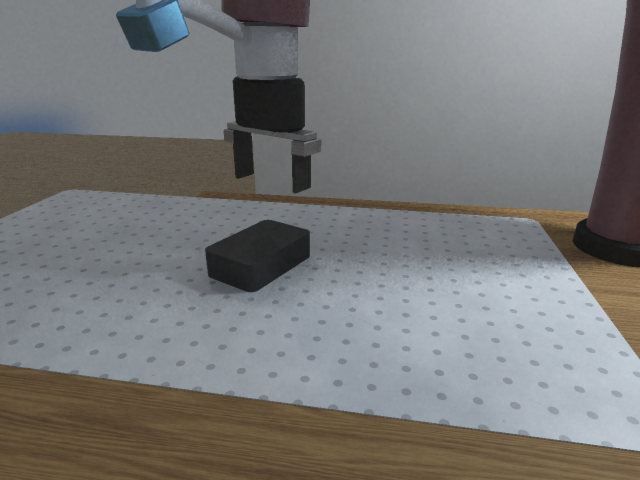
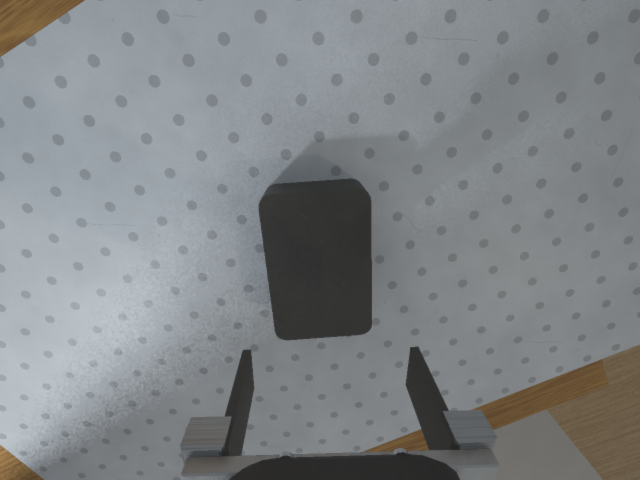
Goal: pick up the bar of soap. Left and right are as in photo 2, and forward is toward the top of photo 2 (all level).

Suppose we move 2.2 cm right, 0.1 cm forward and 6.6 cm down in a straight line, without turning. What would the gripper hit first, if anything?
The bar of soap
